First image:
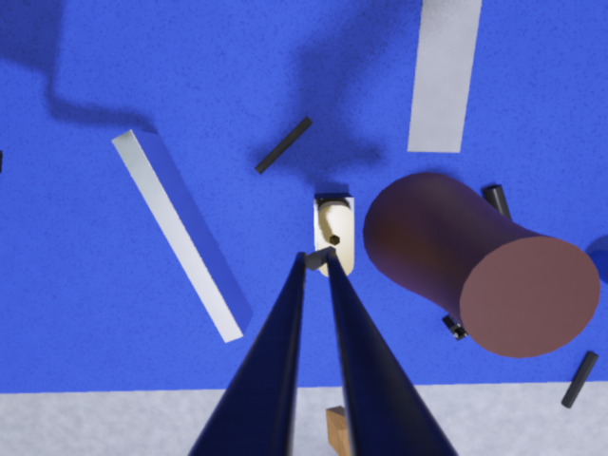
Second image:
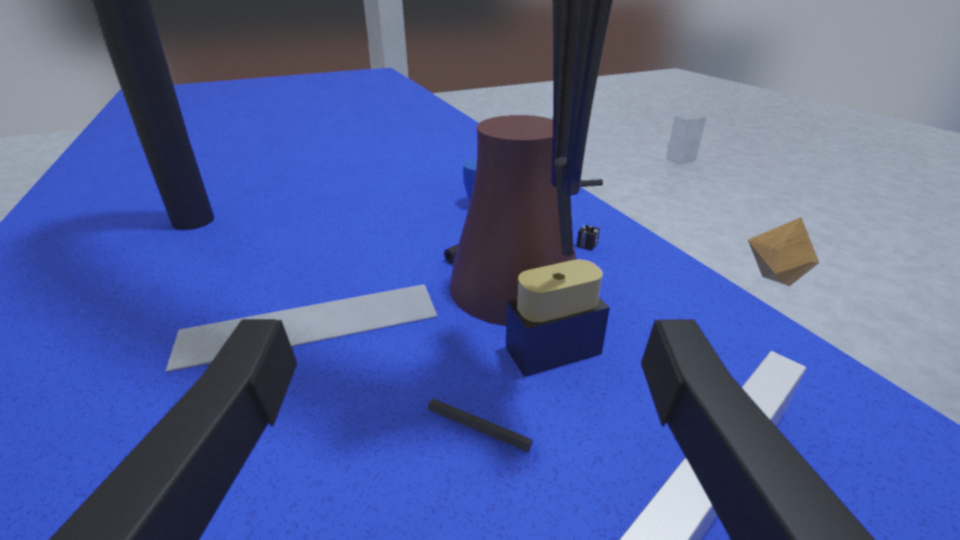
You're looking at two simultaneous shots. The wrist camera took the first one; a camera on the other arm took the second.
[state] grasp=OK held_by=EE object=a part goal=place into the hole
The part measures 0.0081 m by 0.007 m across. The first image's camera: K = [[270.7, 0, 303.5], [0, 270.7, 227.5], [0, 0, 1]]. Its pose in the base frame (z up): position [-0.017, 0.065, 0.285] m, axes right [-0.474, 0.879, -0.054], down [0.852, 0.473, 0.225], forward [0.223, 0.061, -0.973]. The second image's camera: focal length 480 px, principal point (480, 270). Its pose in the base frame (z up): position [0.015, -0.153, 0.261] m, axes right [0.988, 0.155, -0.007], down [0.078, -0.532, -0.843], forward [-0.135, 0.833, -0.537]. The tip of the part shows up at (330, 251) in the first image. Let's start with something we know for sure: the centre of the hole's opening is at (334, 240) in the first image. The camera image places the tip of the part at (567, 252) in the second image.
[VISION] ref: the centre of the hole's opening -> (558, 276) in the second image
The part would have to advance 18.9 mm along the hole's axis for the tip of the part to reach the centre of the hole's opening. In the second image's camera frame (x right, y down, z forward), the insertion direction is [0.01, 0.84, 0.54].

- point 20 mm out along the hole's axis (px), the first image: (336, 248)
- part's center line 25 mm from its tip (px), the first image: (325, 254)
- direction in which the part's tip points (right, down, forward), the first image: [0.22, 0.02, 0.98]
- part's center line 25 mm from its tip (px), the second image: (565, 220)
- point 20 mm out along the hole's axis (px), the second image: (561, 248)
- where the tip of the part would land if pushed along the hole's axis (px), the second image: (565, 278)
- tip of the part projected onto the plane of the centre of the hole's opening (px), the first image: (329, 243)
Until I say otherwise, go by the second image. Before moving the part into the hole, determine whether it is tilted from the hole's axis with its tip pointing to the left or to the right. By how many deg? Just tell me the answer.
7° right
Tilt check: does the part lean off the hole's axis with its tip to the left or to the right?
right
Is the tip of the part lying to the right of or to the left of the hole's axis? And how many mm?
4.0 mm right
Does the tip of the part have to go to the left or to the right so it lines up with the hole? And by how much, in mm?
4.0 mm left
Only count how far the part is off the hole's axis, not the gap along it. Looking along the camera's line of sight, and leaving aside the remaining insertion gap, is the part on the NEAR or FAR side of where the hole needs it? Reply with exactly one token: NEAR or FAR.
NEAR
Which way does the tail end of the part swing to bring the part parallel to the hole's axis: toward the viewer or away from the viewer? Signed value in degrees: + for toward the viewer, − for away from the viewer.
-15
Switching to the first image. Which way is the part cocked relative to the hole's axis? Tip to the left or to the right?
right
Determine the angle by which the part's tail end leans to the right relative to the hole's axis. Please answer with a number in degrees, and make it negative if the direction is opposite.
-7
